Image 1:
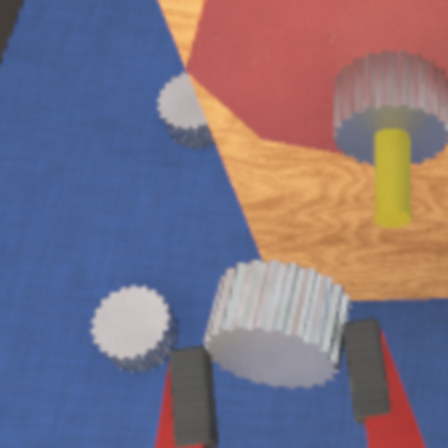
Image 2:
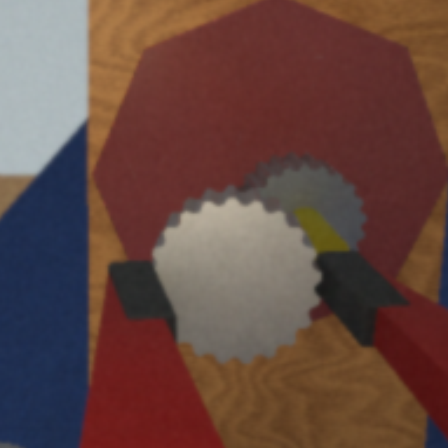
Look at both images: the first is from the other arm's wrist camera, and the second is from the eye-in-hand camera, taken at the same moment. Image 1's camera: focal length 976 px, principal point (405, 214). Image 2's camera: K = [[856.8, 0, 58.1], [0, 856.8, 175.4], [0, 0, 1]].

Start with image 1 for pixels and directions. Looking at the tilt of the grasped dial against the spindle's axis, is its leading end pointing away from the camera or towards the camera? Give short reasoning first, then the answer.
If it were straight, the grasped dial would be seen about 67° from end-on
It's seen about 63° from end-on
Its back end leans 67 - 63 = 4° towards the camera, so its leading end points away from the camera
So: away
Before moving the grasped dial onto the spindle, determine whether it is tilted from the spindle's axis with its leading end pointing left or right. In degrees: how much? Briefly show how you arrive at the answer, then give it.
Leading end at (285, 294)
10 mm back along its center line: (275, 339)
If it were straight, that would be at (283, 341)
The difference has a component of 7.7 px left
At about 5.15 px/mm, that's 7.7 / 5.15 = 1.5 mm
Its back end leans asin(1.5 / 10) = 9° that way, so its leading end points right
So: 9° right
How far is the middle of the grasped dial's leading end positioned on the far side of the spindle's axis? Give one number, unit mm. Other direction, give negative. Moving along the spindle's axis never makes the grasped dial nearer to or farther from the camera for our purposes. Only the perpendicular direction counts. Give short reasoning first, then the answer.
Image 1: leading end at (285, 294), spindle at (392, 219)
Image 2: leading end at (232, 261), spindle at (328, 254)
Let g be the gap along the axis, d the offset away from image 1's camera, and s the offset to the right in image 1
s ≈ -21.8 mm
In image 1 it looks 14.7 mm out along the axis: 0.88 g + 0.47 d + 0.03 s = 14.7
In image 2 it looks -13.3 mm across the axis (right is positive): -0.72 d + 0.69 s = -13.3
Solving: g = 18.7 mm, d = -2.4 mm
So: -2.4
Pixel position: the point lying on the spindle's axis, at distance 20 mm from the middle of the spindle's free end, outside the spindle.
(393, 306)
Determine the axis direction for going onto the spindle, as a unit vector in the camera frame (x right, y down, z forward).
[-0.01, -0.88, 0.47]
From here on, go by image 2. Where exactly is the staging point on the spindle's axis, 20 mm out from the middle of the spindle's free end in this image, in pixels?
(359, 292)
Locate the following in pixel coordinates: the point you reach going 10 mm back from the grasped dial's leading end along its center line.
(233, 275)
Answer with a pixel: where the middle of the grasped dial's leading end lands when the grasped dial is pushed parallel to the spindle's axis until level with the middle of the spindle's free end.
(217, 230)
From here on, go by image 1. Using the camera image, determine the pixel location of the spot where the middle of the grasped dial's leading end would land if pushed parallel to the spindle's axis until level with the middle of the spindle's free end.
(289, 211)
